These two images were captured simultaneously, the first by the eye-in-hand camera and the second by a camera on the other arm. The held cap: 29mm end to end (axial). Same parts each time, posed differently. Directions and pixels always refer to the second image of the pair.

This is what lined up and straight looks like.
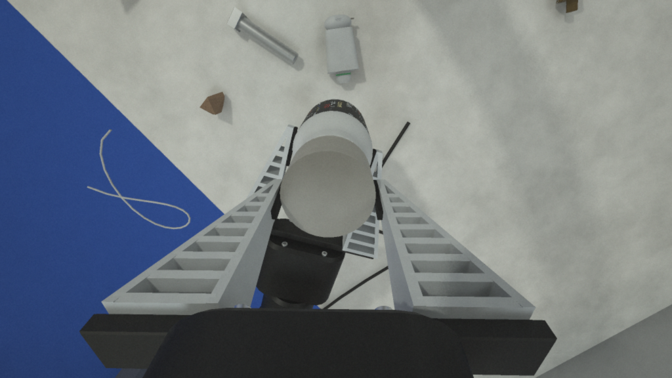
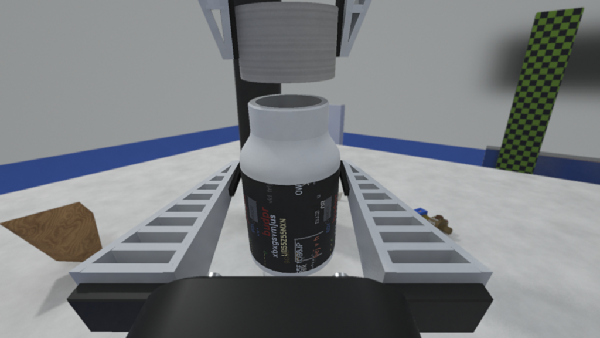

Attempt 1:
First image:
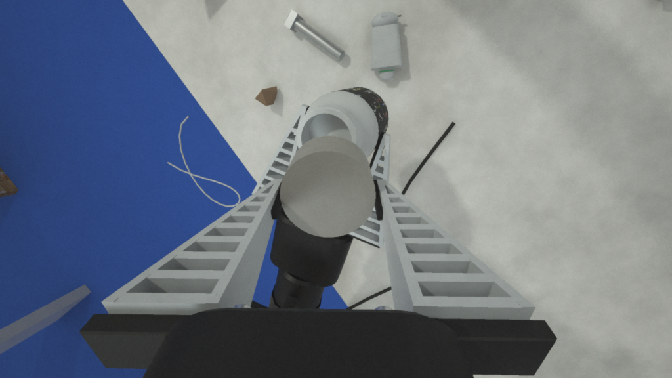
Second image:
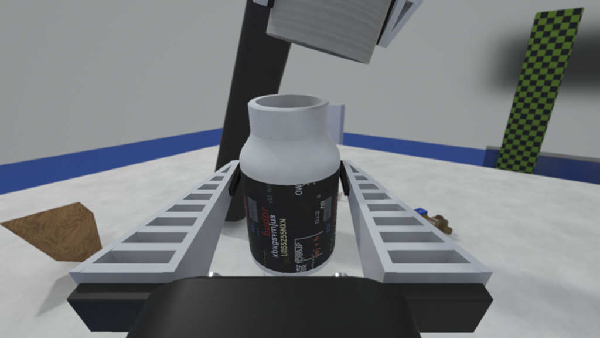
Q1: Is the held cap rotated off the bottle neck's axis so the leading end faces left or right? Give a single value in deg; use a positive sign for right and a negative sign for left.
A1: -16

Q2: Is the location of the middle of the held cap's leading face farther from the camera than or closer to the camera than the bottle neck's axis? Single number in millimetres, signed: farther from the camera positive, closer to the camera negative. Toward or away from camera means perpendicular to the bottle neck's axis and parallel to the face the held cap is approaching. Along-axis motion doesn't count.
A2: -10.7

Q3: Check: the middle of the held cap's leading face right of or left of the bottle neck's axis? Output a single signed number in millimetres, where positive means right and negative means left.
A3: 14.0

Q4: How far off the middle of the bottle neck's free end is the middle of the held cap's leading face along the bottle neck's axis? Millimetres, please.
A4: 24.2 mm

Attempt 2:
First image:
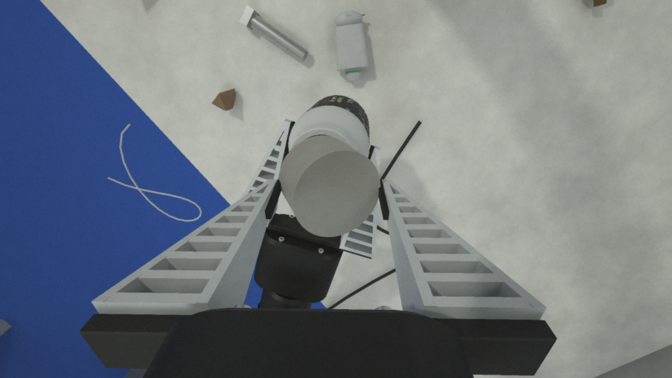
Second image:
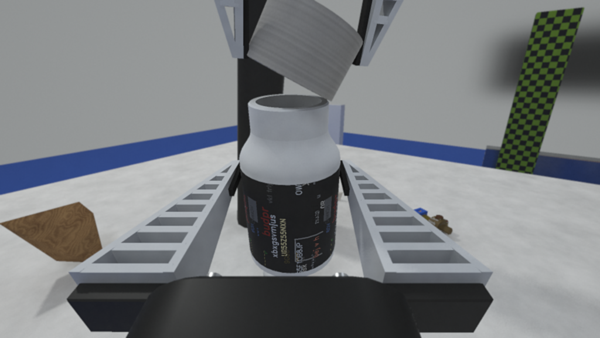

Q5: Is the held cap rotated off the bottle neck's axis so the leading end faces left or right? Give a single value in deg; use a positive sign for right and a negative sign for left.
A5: -28

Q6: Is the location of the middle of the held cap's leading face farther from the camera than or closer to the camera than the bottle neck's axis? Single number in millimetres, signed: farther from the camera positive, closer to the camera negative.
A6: -3.8

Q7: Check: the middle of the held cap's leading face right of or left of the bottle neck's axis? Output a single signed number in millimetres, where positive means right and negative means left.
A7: 0.7

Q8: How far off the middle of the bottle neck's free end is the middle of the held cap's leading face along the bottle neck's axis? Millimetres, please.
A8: 11.1 mm
